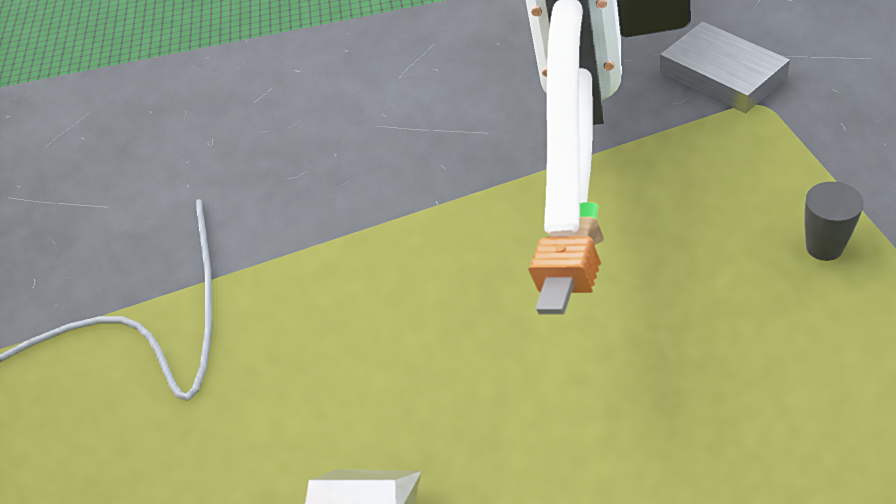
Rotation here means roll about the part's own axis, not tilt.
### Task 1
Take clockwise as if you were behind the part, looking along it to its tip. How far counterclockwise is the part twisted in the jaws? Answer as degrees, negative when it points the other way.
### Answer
-10
